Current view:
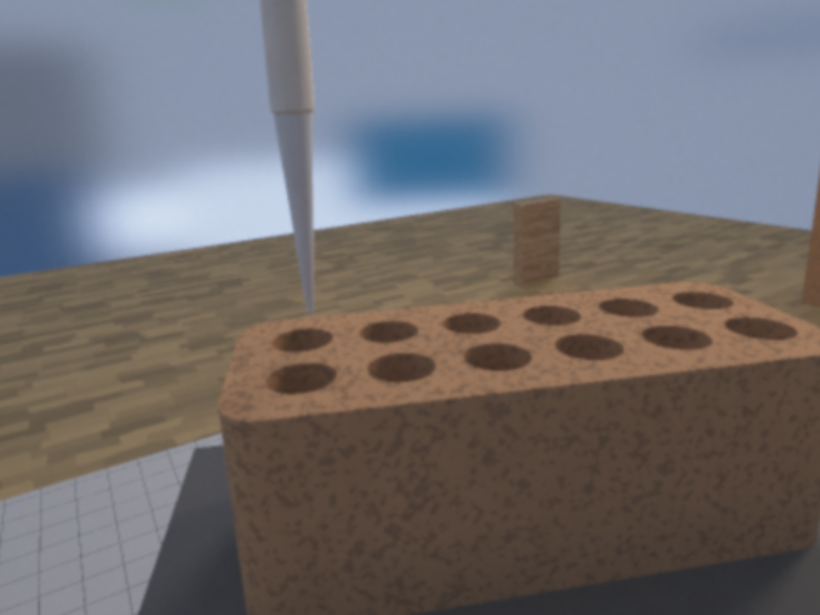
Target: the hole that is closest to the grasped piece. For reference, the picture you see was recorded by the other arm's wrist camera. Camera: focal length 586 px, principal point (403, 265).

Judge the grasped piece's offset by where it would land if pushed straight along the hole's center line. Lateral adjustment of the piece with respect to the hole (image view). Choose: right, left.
Left
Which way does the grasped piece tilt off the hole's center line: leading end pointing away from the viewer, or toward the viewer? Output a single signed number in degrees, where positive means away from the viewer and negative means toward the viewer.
0
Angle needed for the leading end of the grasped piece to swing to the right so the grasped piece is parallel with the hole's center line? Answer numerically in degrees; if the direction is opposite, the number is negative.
0
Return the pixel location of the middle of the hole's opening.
(302, 339)
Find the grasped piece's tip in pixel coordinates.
(310, 311)
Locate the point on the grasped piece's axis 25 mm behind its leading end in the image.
(302, 218)
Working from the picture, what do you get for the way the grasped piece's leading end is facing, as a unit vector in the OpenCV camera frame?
[0.04, 0.96, 0.26]
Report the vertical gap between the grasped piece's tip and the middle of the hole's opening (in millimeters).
8
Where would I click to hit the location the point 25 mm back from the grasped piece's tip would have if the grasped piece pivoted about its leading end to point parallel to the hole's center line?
(301, 218)
